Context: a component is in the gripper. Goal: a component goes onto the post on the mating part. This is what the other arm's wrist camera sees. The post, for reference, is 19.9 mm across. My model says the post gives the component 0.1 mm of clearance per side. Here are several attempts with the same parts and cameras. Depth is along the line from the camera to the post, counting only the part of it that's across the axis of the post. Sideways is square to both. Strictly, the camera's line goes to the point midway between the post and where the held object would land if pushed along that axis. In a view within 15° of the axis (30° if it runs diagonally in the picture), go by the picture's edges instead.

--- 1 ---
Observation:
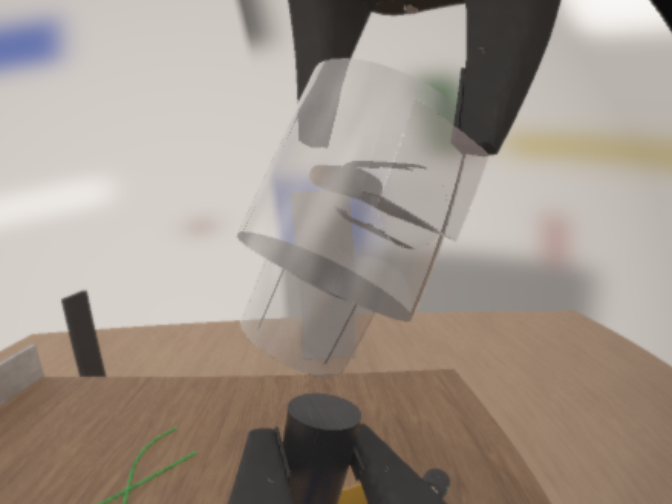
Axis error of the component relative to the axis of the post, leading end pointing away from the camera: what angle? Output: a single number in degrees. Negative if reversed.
3
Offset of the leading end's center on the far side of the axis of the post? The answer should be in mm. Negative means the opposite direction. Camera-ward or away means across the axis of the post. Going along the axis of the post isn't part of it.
4.1
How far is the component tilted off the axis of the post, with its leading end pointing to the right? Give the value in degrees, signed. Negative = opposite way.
-20
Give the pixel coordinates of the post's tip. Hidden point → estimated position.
(324, 409)
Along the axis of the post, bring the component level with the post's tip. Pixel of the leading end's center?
(287, 397)

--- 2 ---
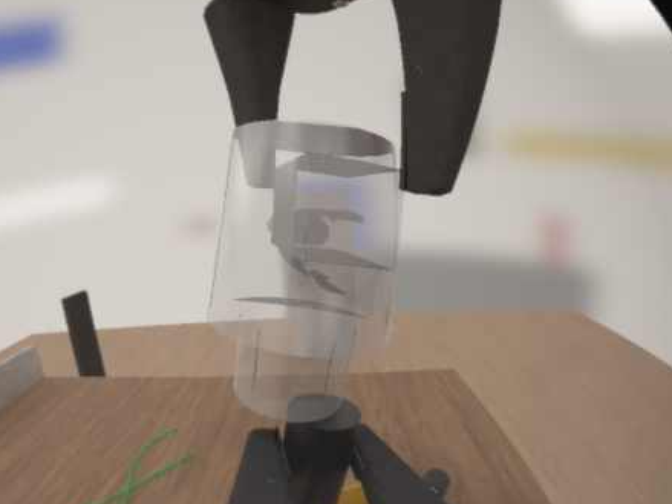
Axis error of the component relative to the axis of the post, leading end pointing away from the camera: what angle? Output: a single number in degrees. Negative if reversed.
3
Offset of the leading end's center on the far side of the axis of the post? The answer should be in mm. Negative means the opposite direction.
5.1
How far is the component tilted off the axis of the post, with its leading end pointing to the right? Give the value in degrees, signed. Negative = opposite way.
-3
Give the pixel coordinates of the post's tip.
(324, 409)
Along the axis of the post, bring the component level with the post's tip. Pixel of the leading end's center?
(287, 396)
